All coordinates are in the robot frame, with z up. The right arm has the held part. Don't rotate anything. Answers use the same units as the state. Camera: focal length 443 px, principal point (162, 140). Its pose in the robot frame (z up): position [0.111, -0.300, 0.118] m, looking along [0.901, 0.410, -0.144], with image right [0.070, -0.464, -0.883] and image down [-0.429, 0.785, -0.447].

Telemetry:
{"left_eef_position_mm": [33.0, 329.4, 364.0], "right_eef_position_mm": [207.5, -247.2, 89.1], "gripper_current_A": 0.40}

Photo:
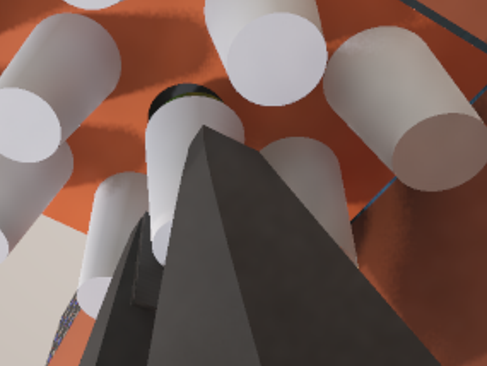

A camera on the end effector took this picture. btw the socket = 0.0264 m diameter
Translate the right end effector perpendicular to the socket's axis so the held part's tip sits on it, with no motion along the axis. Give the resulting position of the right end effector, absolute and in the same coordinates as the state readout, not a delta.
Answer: [207.6, -246.3, 91.2]
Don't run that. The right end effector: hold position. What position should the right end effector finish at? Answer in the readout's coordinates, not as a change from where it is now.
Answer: [207.5, -247.2, 89.1]
